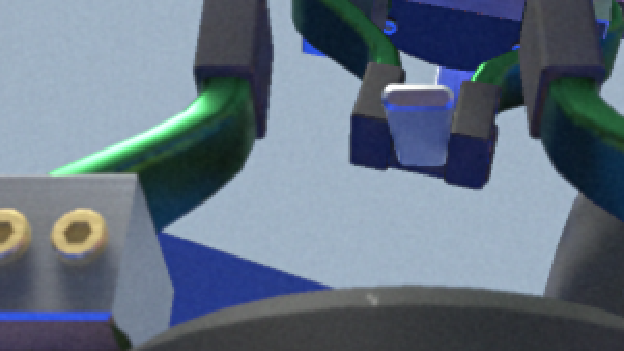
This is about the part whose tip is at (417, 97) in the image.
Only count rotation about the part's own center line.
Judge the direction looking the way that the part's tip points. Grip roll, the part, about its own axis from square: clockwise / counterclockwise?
Clockwise
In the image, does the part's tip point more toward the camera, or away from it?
Toward
